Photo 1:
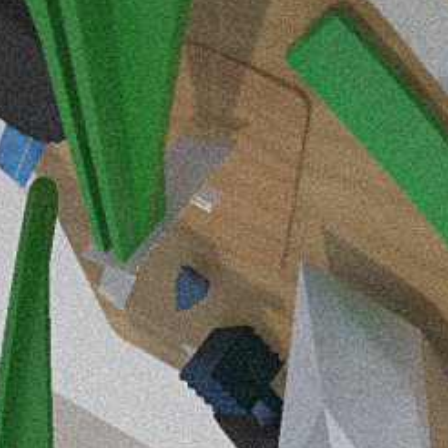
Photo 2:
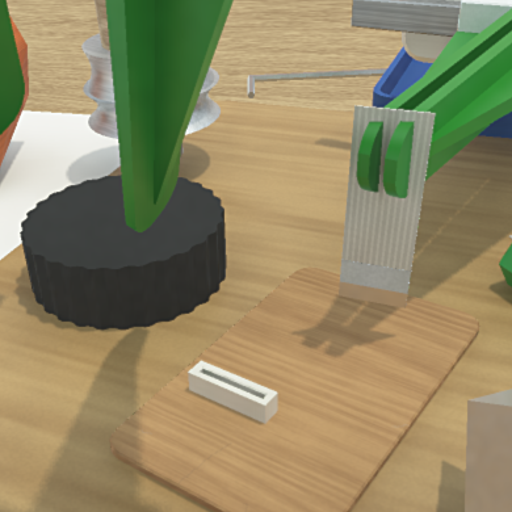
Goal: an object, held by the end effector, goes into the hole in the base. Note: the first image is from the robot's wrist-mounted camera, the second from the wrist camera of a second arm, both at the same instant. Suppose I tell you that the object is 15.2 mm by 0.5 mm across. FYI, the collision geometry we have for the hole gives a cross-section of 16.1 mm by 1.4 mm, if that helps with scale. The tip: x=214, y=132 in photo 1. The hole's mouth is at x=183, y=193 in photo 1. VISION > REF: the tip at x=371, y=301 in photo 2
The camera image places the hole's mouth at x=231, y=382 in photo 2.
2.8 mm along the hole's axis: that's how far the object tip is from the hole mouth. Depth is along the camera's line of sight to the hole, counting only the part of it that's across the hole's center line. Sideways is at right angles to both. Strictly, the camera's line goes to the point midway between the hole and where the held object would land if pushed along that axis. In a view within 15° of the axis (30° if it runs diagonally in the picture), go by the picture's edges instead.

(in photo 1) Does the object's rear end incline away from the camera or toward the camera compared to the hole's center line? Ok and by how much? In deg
0°
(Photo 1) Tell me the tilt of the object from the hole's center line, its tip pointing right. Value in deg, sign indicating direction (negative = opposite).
-2
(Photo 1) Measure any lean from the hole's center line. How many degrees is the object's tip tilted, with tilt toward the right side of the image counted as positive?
-2°
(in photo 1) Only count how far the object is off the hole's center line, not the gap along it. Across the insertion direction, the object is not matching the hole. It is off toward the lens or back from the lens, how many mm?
Toward the lens, 40.1 mm.
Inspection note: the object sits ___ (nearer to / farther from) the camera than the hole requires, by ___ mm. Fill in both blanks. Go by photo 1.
Nearer to, 40.1 mm
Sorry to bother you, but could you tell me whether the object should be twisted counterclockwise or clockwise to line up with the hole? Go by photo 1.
Clockwise
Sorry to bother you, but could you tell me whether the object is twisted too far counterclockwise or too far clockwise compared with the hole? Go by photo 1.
Counterclockwise
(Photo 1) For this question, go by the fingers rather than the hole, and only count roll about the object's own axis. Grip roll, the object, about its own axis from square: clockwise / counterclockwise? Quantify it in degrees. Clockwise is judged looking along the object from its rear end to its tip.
14° counterclockwise
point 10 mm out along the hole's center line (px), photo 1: x=164, y=215
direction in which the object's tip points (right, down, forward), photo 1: [0.53, -0.79, 0.30]
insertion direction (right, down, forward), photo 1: [0.56, -0.77, 0.32]
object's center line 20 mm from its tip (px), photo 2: x=380, y=225
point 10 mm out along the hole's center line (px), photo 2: x=230, y=344
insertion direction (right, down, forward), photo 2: [0.08, 0.82, 0.57]
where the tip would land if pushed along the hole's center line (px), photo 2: x=370, y=311
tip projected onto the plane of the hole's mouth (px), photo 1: x=220, y=126
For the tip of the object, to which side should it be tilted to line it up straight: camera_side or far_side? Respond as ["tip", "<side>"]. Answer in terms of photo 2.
["tip", "camera_side"]
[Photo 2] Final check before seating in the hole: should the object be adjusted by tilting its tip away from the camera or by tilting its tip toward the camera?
It should be adjusted by tilting its tip 2° toward the camera.
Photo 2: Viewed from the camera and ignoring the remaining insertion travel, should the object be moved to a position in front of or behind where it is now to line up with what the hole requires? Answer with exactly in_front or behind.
in_front
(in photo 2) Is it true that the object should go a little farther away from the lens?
No
